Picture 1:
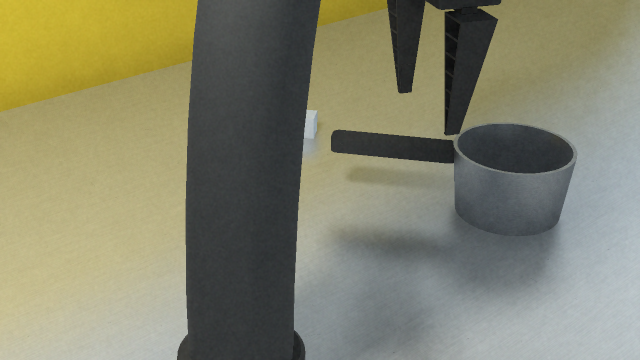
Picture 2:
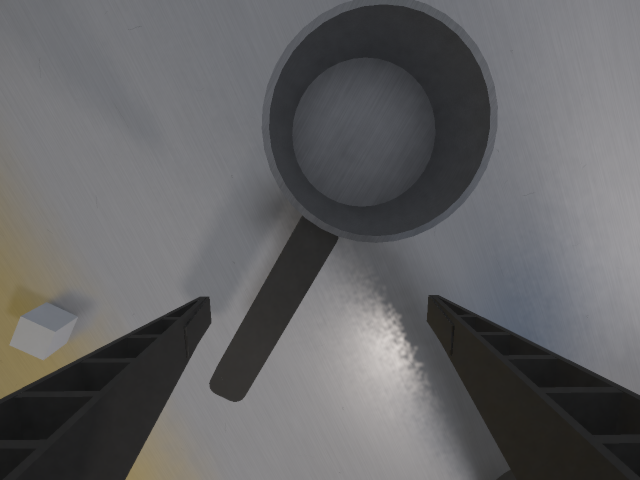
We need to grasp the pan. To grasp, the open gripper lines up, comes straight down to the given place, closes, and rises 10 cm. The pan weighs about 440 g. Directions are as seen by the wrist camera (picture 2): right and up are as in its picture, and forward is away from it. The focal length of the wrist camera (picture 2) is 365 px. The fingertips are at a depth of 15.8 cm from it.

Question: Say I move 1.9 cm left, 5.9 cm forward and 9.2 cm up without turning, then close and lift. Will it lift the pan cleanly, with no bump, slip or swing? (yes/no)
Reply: yes

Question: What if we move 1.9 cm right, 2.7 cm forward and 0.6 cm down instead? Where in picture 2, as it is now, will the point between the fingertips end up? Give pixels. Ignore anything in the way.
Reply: [356, 310]

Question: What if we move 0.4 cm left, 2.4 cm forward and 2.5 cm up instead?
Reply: [312, 250]
